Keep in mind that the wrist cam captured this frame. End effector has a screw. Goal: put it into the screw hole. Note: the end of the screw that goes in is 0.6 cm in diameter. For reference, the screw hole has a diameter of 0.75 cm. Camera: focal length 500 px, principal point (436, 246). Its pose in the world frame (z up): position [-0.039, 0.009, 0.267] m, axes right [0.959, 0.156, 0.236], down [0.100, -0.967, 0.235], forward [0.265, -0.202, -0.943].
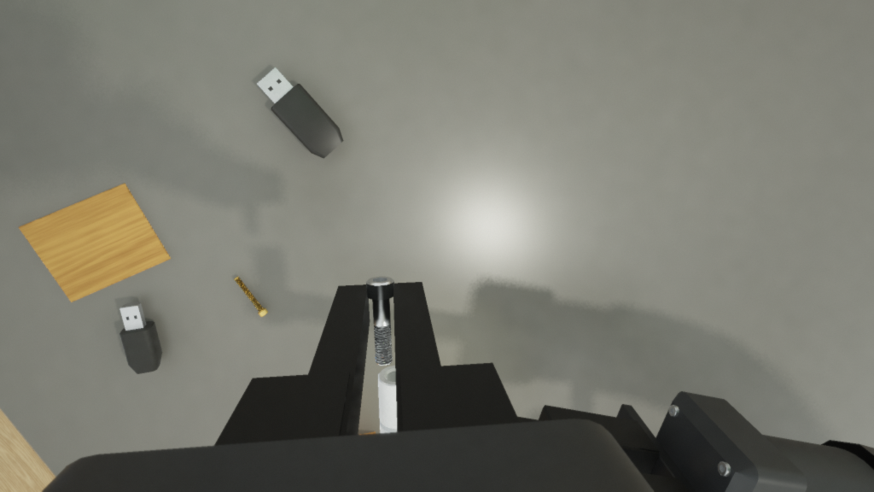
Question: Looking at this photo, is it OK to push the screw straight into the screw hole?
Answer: No. Swing the screw's back end 6° closer to the camera, pivoting on its tip. Shift the screw 4.3 mm right and 3.1 mm farther from the camera. Then push it straight in.
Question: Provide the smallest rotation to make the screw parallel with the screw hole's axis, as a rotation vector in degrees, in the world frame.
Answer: [6, 1, 0]
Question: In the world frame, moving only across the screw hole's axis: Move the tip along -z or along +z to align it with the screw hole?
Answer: -z
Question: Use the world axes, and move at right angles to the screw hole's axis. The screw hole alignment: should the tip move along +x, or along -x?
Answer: +x
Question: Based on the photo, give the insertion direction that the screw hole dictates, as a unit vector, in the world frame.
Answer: [0.18, -0.98, -0.07]
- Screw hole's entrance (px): (397, 374)
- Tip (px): (384, 361)
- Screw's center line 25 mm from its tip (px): (380, 292)
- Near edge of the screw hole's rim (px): (397, 380)
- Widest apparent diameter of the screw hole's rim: 21 px
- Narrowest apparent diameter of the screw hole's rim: 12 px
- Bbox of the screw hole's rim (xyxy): [386, 368, 407, 380]
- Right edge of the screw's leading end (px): (392, 361)
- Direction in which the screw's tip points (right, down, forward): [0.02, 0.98, 0.21]
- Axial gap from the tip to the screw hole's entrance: 7.3 mm
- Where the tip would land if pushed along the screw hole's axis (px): (384, 380)
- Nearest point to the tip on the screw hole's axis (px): (396, 356)
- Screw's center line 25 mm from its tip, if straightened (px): (381, 295)
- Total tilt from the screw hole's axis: 6°
